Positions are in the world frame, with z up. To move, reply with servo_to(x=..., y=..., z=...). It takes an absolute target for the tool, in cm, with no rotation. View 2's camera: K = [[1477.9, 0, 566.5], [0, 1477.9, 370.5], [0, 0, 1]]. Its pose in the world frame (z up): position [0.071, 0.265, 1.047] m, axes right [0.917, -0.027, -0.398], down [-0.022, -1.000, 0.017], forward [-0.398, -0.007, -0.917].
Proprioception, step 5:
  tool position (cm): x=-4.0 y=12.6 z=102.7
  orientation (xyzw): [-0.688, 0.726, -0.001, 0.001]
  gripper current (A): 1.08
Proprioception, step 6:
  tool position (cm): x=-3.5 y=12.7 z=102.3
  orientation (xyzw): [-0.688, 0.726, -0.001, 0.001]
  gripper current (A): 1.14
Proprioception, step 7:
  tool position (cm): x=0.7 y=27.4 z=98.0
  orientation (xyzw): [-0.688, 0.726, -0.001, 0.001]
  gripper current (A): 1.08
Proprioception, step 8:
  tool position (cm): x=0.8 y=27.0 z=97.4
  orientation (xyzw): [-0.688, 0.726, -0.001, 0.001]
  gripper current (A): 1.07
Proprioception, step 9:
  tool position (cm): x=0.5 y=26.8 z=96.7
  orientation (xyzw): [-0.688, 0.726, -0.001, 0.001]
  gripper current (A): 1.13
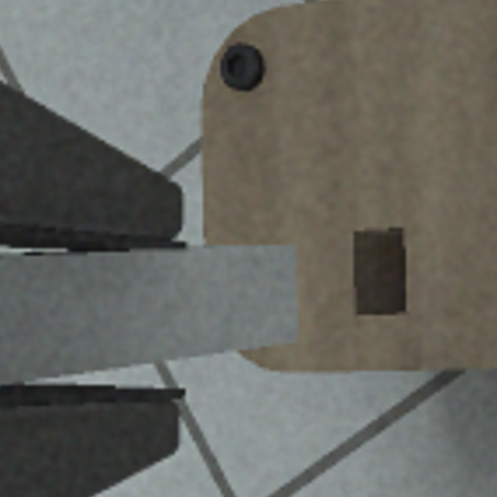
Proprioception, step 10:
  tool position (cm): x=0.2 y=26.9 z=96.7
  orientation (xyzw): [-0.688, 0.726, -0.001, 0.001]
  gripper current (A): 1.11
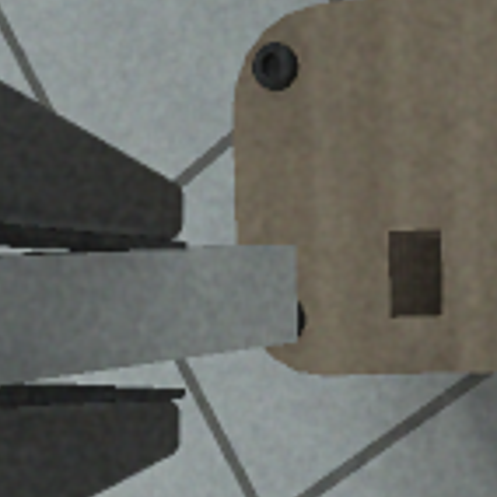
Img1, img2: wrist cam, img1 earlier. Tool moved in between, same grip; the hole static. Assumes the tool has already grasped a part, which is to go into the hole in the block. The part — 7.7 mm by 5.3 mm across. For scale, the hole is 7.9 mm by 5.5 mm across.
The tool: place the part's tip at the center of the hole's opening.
servo_to(x=0.4, y=27.1, z=94.7)
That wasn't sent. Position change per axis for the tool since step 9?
x=-0.3 y=0.1 z=0.0
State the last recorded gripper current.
1.11 A
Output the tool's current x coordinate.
0.2
